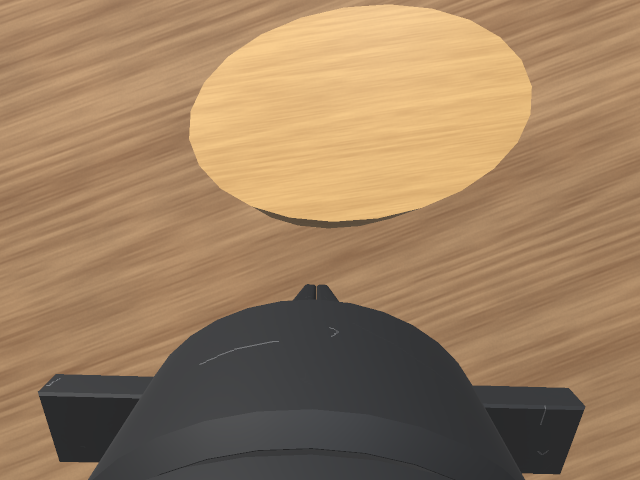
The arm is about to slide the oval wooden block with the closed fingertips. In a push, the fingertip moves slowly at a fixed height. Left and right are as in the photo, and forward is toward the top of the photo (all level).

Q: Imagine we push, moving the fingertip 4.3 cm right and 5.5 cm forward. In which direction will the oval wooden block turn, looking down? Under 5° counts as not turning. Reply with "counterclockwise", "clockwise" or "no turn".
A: counterclockwise
